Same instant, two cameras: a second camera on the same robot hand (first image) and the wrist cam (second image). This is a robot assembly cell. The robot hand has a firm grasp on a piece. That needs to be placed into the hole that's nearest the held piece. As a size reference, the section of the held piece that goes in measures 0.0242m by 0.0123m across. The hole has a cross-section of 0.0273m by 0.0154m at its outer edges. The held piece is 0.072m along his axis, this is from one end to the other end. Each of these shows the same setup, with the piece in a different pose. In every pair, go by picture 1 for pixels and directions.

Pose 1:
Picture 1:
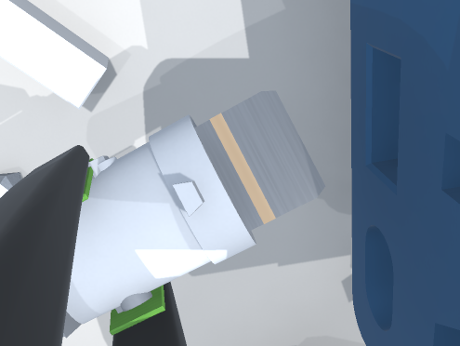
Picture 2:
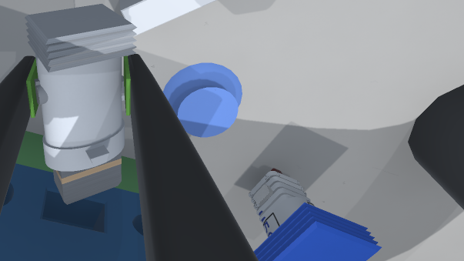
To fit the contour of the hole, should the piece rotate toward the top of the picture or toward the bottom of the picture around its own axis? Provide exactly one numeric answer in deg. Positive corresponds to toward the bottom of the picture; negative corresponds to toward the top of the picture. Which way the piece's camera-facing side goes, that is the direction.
24
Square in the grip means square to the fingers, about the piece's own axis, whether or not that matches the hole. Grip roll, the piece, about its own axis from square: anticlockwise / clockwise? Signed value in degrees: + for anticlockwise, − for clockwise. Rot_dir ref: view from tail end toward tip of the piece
24
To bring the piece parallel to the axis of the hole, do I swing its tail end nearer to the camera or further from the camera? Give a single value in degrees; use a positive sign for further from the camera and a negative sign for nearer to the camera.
-8
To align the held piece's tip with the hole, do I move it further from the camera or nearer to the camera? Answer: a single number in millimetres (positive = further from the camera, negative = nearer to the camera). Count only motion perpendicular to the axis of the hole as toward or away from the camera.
3
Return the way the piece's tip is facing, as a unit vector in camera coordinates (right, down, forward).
[0.87, -0.45, -0.20]

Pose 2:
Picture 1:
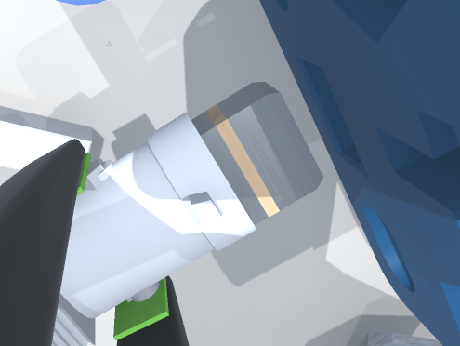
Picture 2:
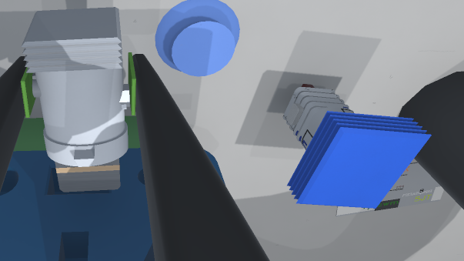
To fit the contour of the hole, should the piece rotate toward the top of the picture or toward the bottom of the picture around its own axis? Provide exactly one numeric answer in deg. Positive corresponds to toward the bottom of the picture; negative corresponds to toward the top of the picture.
0
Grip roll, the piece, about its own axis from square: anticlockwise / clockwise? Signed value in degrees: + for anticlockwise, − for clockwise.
0
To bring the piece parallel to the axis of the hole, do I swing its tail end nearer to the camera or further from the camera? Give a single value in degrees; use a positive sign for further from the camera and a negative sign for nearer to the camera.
-1
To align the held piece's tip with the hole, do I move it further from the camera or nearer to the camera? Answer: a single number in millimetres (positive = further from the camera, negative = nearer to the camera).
12
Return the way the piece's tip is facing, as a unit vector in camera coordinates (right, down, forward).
[0.85, -0.51, -0.15]

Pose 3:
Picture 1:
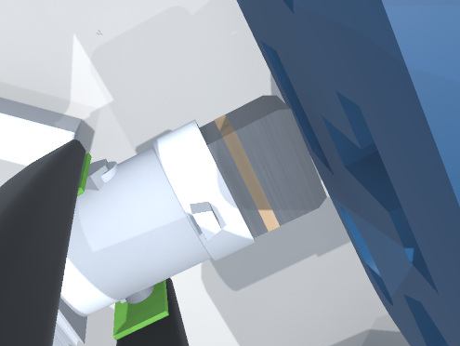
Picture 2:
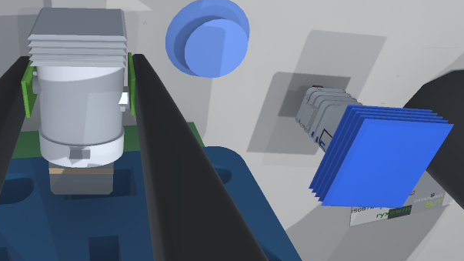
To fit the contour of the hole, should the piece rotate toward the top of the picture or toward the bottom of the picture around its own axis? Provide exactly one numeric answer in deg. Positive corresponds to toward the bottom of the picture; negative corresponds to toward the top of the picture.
-3
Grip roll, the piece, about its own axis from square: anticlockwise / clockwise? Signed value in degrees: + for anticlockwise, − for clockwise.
0
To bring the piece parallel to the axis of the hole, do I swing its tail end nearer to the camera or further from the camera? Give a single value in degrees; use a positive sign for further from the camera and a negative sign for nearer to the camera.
2
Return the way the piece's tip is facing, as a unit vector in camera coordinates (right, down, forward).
[0.89, -0.43, -0.16]

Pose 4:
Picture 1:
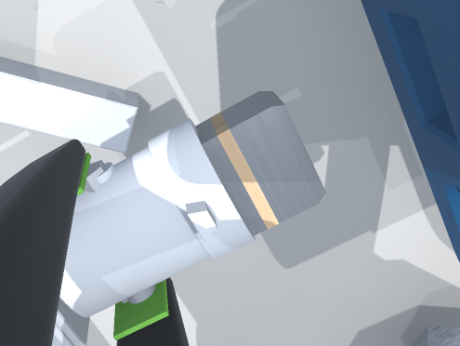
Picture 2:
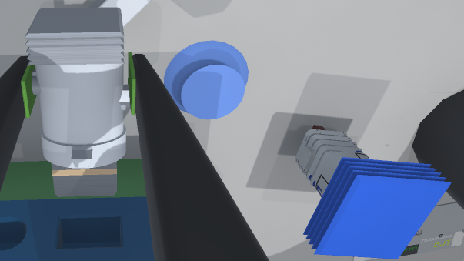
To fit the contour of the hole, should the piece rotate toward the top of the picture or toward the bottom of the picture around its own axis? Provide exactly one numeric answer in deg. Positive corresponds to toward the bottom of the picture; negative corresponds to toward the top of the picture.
0
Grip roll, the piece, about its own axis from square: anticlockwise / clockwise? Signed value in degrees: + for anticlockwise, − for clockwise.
0
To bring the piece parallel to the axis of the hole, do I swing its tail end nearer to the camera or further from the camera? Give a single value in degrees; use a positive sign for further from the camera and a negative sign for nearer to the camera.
0
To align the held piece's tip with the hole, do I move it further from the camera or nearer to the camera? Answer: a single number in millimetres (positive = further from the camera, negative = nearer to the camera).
0
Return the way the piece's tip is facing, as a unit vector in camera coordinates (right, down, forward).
[0.87, -0.45, -0.20]

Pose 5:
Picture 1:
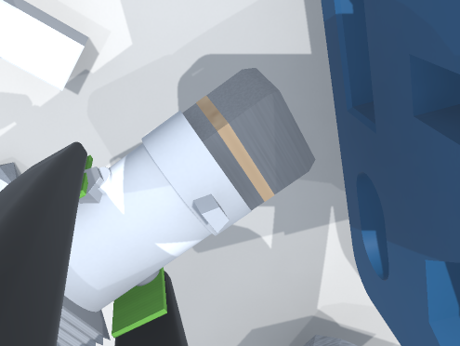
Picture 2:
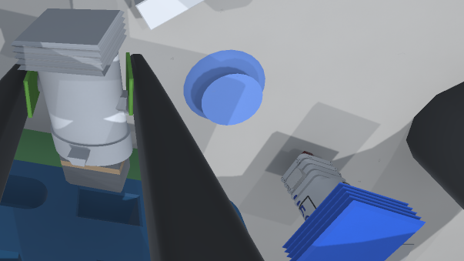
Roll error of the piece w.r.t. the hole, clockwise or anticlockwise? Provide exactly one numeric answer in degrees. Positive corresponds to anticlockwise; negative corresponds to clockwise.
-18
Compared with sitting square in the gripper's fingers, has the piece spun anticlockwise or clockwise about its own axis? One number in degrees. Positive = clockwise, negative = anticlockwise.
18
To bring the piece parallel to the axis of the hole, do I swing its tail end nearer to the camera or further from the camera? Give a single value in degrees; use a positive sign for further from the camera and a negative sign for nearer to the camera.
-1
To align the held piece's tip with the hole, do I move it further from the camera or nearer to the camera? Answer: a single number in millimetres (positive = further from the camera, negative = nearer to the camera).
-2
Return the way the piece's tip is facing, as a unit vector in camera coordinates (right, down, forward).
[0.81, -0.57, -0.15]
